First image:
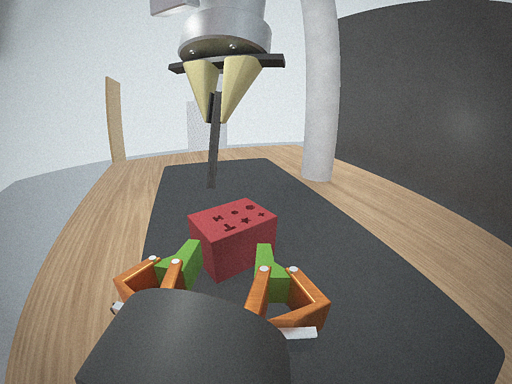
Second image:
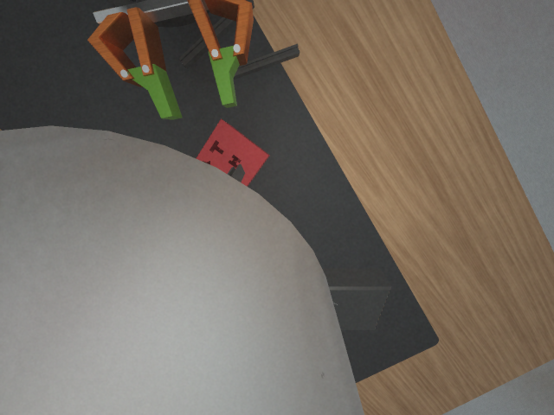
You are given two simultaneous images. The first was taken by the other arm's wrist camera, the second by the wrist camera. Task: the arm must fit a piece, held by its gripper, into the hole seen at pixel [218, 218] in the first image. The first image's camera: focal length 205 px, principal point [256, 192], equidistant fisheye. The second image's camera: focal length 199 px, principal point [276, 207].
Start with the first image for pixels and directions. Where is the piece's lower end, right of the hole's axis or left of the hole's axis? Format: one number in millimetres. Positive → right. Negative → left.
-4
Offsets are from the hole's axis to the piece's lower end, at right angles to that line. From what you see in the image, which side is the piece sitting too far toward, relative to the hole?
The left
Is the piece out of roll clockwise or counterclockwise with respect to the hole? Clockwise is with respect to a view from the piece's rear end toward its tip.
Clockwise
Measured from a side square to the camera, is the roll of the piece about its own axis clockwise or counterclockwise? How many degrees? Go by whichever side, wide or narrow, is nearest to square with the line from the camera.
Can't tell exactly from this view: probably between 39.0 deg clockwise and 15.0 deg counterclockwise. I'd look again from closer, or from another side.
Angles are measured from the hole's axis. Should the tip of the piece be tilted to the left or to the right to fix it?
The tip should be tilted to the right.
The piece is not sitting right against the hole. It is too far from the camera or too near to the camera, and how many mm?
Too far from the camera, by 8 mm.
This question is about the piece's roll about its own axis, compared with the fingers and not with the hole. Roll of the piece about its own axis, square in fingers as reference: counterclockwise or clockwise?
Counterclockwise
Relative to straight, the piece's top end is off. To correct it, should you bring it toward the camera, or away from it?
toward
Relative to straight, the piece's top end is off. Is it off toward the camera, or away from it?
away
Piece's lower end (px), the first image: [211, 187]
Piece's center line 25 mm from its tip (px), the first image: [213, 157]
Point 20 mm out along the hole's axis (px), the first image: [216, 196]
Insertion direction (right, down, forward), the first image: [-0.02, 0.91, 0.40]
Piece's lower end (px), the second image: [238, 170]
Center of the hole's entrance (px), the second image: [234, 161]
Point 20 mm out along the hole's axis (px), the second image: [229, 162]
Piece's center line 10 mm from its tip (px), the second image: [236, 174]
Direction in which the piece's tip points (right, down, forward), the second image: [0.00, -0.47, 0.88]
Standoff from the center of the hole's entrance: 25 mm
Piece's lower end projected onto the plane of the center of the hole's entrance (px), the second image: [243, 167]
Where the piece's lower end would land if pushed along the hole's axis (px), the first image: [213, 213]
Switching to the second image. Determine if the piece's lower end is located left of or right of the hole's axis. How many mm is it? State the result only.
7 mm right
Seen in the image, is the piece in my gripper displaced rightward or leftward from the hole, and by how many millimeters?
Rightward, 7 mm
